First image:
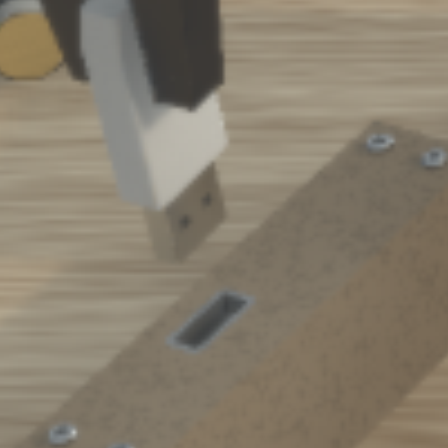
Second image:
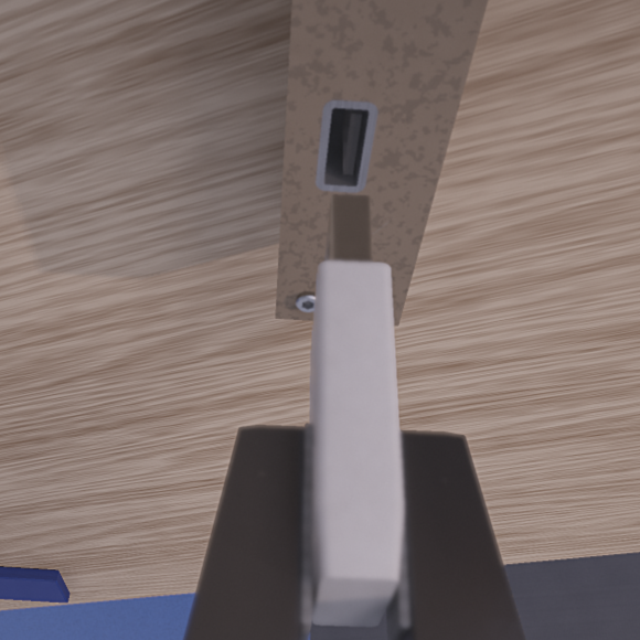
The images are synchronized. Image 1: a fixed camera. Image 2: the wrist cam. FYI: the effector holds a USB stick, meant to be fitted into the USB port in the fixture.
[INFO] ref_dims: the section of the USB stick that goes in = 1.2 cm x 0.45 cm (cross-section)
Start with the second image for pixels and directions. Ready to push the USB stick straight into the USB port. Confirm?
Yes. It's lined up and straight, so push it straight in.
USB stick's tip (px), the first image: [191, 238]
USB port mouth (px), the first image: [210, 321]
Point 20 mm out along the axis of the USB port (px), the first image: [184, 211]
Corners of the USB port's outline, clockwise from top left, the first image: [171, 341], [223, 293], [248, 301], [197, 349]
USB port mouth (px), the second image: [345, 149]
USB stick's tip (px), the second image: [346, 231]
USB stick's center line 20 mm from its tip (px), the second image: [348, 369]
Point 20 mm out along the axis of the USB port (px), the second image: [346, 261]
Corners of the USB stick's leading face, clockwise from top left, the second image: [331, 192], [370, 194], [359, 265], [324, 264]
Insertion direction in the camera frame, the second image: [0.04, -0.84, 0.54]
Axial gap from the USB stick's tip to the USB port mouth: 15.1 mm
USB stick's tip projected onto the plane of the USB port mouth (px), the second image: [345, 148]
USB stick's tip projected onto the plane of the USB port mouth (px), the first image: [210, 321]
